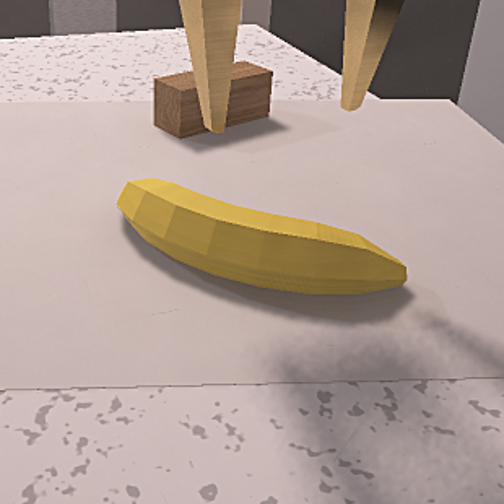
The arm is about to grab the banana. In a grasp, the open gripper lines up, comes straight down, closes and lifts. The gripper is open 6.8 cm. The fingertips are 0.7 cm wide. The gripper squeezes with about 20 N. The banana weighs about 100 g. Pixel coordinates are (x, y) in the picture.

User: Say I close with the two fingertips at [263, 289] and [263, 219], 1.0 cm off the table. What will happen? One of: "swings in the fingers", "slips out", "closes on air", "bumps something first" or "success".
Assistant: success
